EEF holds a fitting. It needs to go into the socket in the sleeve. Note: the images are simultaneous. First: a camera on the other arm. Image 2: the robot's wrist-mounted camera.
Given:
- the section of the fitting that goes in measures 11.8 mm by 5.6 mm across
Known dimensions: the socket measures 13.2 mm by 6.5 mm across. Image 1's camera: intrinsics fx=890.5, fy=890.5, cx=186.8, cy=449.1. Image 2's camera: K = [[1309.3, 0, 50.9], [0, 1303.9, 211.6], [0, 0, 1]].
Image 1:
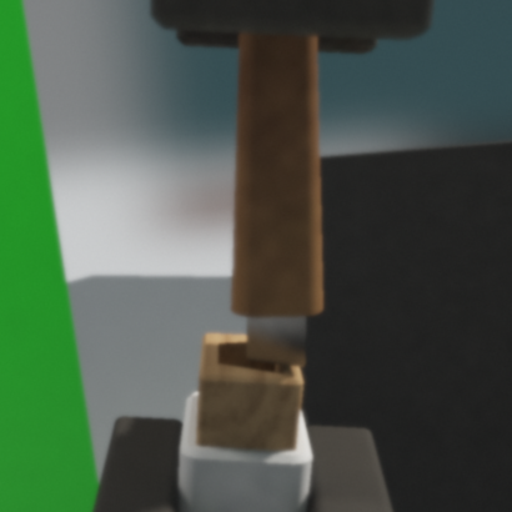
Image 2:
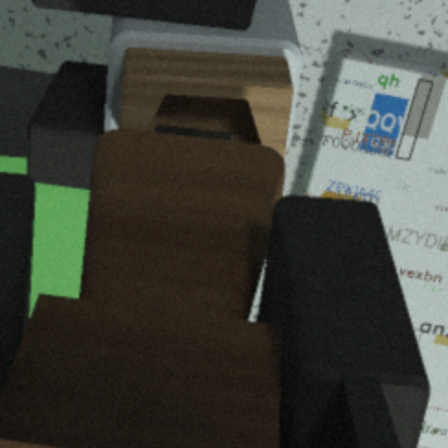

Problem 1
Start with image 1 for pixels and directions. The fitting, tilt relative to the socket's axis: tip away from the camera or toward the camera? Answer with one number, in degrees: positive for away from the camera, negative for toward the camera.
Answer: 6
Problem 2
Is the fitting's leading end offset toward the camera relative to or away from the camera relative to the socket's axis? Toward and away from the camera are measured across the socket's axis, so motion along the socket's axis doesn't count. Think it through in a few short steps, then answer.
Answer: Image 1: tip at (274, 347), socket at (249, 354)
Image 2: tip at (191, 153), socket at (203, 126)
Let g be the gap along the axis, d the offset away from image 1's camera, and s the offset to the right in image 1
s ≈ 2.5 mm
In image 1 it looks 0.9 mm out along the axis: 0.96 g + 0.27 d = 0.9
In image 2 it looks -1.3 mm across the axis (right is positive): 0.98 d - 0.2 s = -1.3
Solving: g = 1.2 mm, d = -0.8 mm
Final answer: Toward
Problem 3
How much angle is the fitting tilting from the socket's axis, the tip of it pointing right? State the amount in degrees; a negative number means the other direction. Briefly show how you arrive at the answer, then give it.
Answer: Tip at (274, 347)
20 mm back along its center line: (275, 142)
If it were straight, that would be at (290, 140)
The difference has a component of 14.8 px left
At about 10.78 px/mm, that's 14.8 / 10.78 = 1.4 mm
Its rear end leans asin(1.4 / 20) = 4° that way, so its tip points right
Final answer: 4
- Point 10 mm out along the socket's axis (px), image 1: (255, 257)
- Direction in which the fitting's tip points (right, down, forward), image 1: [0.04, 0.89, 0.46]
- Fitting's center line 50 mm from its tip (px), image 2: (137, 440)
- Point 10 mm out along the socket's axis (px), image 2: (206, 173)
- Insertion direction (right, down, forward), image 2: [0.07, -0.49, 0.87]
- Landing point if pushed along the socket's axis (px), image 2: (191, 148)
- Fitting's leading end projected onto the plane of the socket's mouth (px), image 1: (273, 358)
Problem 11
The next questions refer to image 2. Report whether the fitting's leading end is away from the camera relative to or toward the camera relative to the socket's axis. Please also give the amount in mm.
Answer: Away, 2.3 mm
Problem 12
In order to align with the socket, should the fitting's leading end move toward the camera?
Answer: Yes
